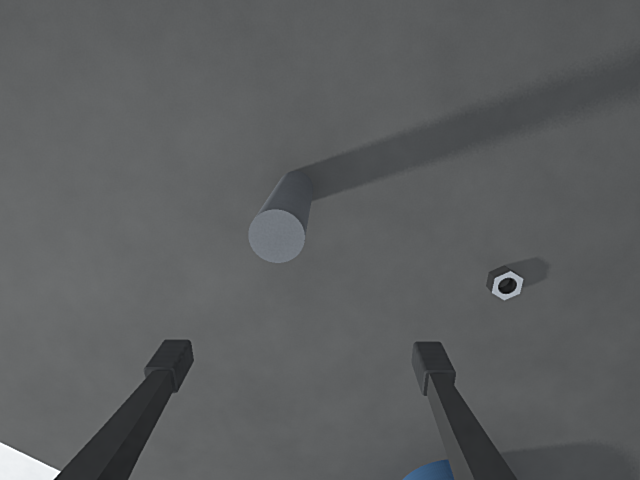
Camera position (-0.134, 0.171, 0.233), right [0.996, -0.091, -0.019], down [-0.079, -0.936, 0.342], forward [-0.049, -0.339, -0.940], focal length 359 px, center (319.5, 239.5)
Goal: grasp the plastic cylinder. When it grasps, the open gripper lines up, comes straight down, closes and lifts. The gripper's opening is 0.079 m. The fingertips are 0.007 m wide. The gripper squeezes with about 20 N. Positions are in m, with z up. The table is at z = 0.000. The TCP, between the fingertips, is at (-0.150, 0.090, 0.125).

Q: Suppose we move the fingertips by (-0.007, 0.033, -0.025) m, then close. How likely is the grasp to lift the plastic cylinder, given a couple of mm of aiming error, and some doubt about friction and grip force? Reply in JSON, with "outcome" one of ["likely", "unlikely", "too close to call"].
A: {"outcome": "unlikely"}
